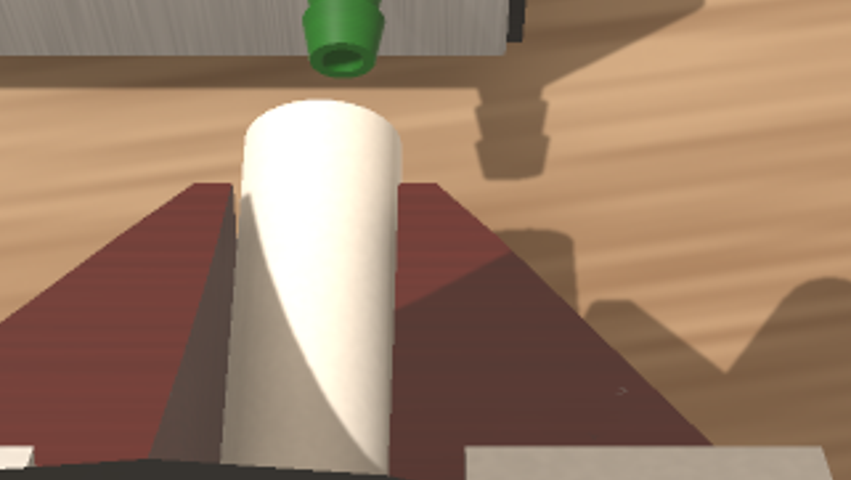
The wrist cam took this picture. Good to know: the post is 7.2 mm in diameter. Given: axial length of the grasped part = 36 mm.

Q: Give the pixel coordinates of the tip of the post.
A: [342, 60]
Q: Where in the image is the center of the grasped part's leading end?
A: [323, 142]
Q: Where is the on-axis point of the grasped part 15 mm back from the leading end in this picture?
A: [316, 301]
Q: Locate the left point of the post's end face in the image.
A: [309, 59]
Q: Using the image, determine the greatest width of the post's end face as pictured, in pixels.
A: 66
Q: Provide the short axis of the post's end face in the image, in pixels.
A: 36
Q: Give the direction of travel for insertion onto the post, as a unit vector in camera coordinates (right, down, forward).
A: [0.00, -0.86, 0.52]
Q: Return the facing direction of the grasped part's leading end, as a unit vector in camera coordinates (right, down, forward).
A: [0.01, -0.82, 0.57]
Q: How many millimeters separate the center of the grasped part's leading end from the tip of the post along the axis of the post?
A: 8.3 mm
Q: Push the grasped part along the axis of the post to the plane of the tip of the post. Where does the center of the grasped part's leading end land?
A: [326, 59]
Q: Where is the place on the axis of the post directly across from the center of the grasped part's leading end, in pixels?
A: [340, 144]
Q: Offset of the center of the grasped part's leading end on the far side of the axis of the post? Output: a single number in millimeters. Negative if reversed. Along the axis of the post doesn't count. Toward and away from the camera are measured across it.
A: -0.2
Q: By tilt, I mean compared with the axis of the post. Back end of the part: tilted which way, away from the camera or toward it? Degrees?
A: Toward the camera, 4°
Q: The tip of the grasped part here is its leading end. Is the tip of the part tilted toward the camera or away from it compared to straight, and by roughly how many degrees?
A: Away from the camera, 4°
